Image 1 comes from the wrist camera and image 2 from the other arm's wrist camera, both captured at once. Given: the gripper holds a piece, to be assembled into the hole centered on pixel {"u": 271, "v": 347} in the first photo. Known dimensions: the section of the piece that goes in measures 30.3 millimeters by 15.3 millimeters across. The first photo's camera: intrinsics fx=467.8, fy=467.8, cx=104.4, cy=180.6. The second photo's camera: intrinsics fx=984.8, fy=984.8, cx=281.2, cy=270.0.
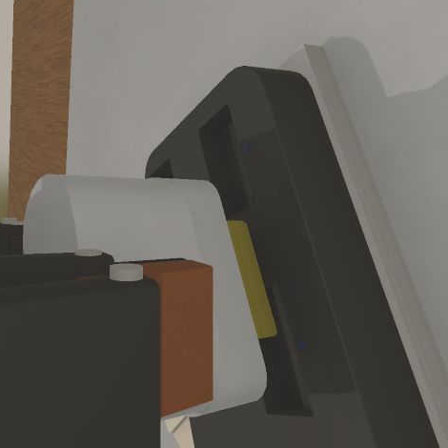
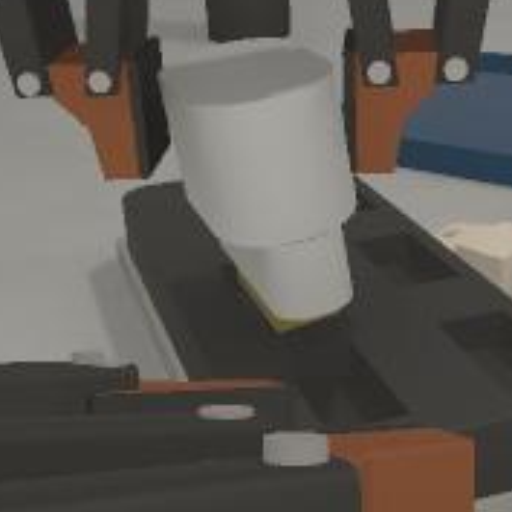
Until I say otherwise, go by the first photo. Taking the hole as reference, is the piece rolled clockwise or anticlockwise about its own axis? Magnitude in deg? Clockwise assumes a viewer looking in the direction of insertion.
1° anticlockwise
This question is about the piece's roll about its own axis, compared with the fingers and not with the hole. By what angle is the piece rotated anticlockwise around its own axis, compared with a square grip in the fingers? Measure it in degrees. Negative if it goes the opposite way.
24
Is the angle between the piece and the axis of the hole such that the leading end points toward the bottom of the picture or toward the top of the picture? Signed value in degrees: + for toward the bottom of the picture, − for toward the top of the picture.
0
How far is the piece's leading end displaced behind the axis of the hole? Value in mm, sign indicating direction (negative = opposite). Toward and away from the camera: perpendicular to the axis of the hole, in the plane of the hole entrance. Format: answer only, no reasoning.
1.5
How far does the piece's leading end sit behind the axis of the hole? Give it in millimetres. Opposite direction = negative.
1.5
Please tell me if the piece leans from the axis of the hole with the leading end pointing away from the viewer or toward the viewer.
away
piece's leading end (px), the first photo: (242, 281)
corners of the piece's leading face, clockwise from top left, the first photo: (212, 239), (246, 223), (277, 332), (237, 339)
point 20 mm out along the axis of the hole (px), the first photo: (207, 358)
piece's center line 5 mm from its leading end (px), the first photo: (228, 283)
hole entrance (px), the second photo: (265, 283)
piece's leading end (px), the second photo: (287, 298)
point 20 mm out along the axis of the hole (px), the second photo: (260, 210)
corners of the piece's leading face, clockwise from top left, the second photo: (242, 284), (296, 267), (337, 313), (278, 332)
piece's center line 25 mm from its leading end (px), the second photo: (267, 202)
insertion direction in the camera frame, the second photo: [0.05, 0.91, 0.41]
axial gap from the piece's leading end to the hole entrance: 3.7 mm
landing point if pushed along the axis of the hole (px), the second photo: (288, 312)
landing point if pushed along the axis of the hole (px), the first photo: (253, 280)
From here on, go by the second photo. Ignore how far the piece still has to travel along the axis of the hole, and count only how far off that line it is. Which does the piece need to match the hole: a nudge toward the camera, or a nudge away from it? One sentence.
It needs a nudge away from the camera.
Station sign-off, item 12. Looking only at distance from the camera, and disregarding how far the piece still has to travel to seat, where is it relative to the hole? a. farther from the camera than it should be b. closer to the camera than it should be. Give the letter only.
b
